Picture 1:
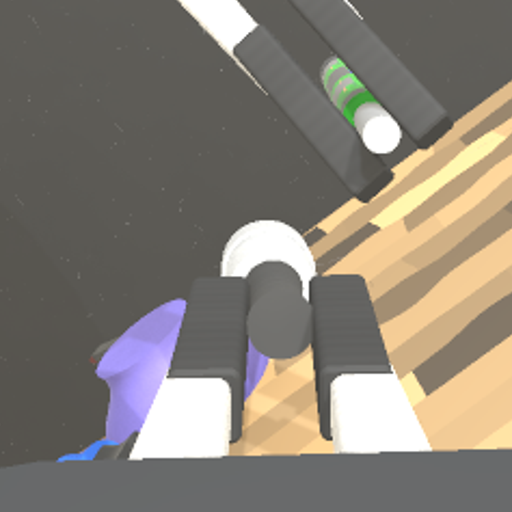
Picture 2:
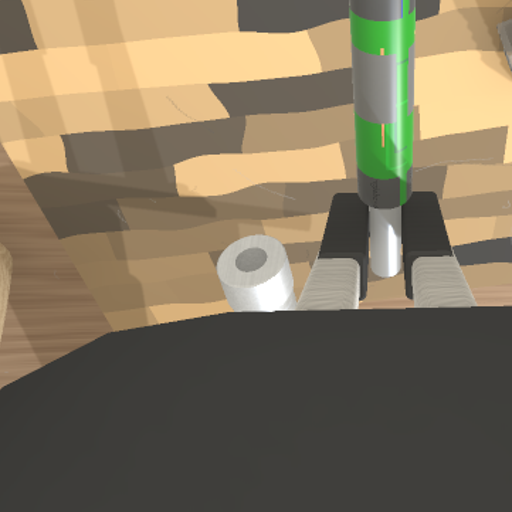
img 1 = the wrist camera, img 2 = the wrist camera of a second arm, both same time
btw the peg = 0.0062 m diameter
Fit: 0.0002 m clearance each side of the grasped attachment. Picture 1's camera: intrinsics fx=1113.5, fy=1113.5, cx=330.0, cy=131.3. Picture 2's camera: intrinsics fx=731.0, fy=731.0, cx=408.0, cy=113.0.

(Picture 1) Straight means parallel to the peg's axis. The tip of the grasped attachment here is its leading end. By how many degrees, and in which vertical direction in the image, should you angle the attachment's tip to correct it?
5° up
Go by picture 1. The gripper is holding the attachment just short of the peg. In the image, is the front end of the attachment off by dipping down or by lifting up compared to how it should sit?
down
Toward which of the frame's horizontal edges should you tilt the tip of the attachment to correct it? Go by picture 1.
Toward the top edge
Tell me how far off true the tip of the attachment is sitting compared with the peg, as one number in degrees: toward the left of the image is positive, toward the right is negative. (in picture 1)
3°
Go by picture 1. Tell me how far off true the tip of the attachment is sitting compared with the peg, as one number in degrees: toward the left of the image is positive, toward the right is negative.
3°
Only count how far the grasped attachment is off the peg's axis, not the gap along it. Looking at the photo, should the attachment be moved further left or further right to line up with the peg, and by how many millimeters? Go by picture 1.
Further right, 19.0 mm
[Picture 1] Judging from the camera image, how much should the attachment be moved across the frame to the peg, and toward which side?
19.0 mm toward the right
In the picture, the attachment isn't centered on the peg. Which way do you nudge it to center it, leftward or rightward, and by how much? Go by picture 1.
Rightward, 19.0 mm
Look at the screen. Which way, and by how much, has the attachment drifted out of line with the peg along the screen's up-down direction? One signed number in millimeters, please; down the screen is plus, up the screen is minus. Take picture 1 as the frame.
+21.2 mm
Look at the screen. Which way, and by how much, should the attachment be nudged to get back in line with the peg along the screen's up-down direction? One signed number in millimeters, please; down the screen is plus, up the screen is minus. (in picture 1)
-21.2 mm
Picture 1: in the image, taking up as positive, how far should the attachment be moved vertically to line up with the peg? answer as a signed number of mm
+21.2 mm
